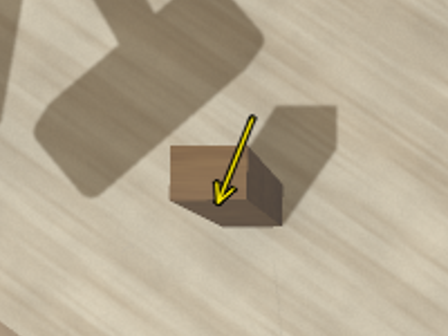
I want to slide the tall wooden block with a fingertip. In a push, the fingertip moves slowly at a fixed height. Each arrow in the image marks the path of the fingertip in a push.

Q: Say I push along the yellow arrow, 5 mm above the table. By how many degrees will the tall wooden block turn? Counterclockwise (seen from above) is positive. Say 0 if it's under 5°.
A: 37
